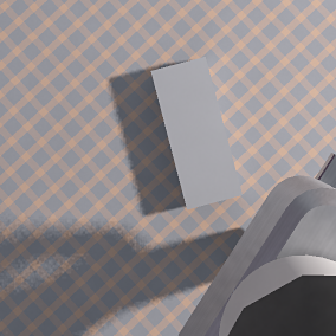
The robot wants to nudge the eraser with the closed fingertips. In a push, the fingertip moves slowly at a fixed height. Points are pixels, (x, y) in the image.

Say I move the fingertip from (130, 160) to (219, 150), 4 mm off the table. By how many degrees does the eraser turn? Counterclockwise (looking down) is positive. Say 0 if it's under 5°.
43
